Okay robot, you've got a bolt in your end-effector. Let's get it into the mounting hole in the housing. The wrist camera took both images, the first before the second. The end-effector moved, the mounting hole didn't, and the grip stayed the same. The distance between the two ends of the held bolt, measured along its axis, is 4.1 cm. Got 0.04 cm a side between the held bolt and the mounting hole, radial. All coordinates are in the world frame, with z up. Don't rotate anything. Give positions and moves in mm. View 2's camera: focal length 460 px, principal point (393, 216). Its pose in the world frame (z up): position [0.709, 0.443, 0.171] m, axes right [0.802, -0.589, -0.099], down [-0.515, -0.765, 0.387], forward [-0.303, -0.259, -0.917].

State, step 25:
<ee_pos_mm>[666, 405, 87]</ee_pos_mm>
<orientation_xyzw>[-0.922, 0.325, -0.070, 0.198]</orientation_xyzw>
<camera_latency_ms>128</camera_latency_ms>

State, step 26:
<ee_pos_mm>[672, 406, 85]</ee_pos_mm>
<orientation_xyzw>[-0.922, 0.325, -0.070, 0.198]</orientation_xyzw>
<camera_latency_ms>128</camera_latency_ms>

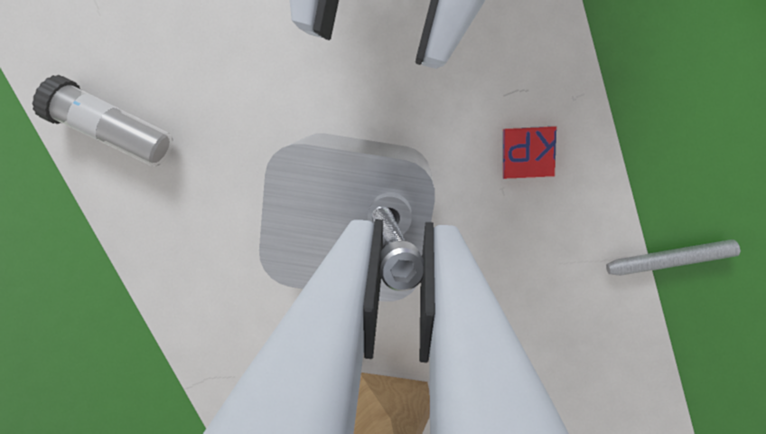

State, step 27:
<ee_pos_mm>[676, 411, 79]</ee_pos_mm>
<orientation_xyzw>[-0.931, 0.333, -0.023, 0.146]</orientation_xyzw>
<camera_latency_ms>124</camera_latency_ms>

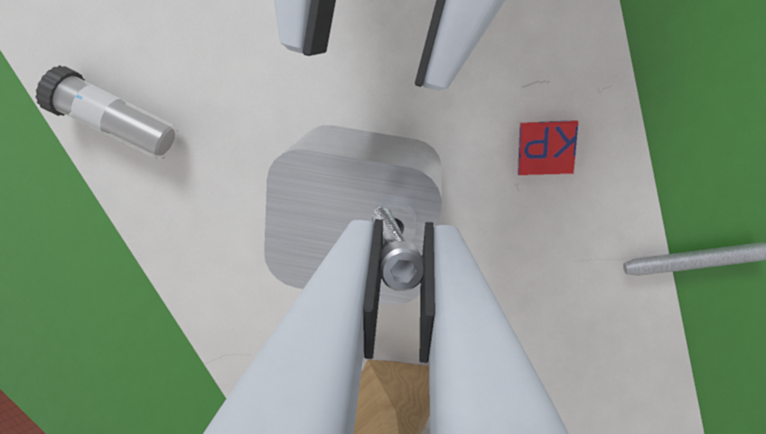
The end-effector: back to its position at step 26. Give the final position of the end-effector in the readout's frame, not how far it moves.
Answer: [672, 406, 85]

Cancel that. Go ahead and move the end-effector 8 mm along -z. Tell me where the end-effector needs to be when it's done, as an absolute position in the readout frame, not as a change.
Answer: [676, 411, 71]
